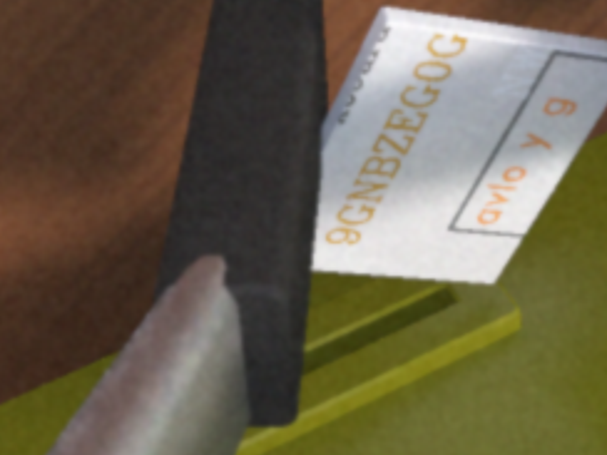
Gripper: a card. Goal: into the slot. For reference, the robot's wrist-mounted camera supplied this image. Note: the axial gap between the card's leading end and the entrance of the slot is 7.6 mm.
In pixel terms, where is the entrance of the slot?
(342, 342)
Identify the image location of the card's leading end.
(379, 267)
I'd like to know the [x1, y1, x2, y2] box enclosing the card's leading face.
[261, 249, 492, 284]
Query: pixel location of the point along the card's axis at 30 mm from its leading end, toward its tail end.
(503, 49)
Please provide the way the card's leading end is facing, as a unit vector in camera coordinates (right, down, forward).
[-0.38, 0.72, 0.58]
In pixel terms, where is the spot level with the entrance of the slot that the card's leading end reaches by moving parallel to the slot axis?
(389, 320)
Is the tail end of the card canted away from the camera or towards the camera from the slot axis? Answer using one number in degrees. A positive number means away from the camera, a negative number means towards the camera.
-7
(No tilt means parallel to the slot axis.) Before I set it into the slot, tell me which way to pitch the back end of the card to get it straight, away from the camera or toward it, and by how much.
Away from the camera by 7°
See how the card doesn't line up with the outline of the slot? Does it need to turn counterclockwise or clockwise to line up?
counterclockwise
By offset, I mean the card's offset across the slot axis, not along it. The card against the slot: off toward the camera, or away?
away
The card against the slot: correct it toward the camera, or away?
toward the camera
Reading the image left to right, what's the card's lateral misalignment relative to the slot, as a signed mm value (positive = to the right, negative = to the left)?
+5.0 mm
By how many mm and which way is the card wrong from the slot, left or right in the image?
5.0 mm right
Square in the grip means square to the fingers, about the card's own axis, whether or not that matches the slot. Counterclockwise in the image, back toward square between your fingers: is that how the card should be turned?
No
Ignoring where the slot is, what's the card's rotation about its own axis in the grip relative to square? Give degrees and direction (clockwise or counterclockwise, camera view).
14° counterclockwise
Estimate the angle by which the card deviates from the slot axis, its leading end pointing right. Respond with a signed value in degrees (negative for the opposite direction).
-28
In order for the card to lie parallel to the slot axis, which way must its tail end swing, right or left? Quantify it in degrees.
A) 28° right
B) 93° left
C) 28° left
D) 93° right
C
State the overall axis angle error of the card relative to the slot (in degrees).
28°
